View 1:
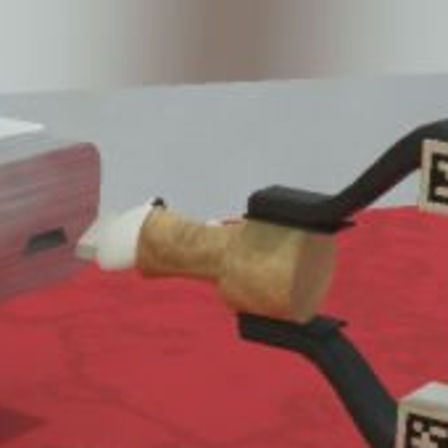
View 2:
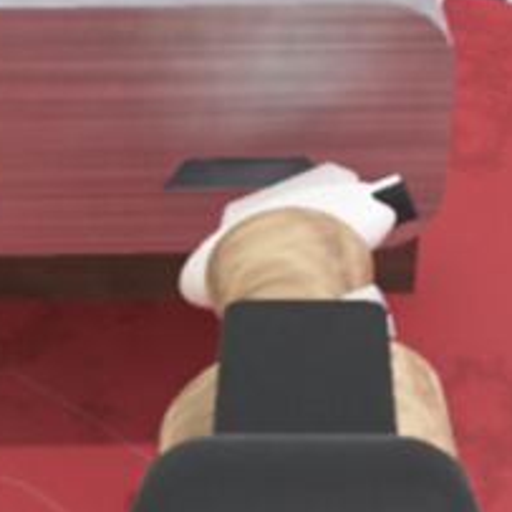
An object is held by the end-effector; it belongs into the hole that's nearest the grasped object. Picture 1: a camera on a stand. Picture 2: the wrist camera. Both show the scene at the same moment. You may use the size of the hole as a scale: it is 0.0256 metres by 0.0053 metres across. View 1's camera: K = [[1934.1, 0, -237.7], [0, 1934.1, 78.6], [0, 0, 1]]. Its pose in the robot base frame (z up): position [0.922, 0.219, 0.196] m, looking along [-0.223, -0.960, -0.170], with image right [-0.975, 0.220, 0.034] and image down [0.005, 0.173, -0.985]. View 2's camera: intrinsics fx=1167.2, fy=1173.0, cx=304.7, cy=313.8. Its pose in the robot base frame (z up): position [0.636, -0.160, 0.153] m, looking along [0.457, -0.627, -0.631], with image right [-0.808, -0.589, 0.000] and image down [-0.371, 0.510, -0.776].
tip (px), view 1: (90, 231)
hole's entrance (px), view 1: (45, 241)
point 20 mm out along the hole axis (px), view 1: (109, 254)
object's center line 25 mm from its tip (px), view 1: (174, 246)
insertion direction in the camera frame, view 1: [-0.77, -0.13, 0.62]
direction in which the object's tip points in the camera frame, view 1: [-0.79, -0.12, 0.60]
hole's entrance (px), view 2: (246, 173)
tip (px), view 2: (282, 192)
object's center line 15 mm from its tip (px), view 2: (287, 257)
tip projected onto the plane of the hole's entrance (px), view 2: (281, 148)
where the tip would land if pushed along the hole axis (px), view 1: (56, 224)
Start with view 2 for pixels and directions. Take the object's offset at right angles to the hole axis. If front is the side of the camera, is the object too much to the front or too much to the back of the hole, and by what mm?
Too much to the front, 4.1 mm.
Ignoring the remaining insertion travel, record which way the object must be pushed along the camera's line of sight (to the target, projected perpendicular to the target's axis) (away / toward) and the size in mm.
Away, 4.1 mm
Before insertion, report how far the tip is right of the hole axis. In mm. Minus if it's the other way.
4.9
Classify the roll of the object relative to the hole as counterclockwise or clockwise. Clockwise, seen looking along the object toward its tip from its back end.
counterclockwise
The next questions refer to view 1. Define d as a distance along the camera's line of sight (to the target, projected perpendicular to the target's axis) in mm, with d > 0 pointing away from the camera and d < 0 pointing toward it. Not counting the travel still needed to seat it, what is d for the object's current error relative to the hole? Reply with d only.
3.7
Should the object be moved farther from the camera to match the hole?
No
